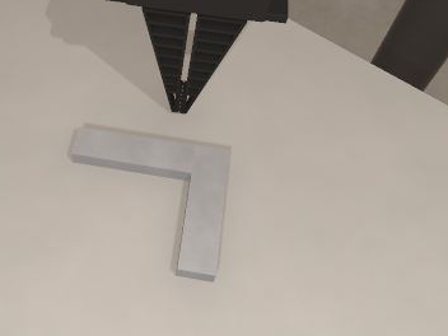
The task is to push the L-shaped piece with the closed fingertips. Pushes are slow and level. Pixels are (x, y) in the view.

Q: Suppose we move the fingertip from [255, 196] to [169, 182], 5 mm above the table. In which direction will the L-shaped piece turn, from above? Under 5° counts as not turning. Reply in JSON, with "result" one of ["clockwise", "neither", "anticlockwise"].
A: {"result": "neither"}
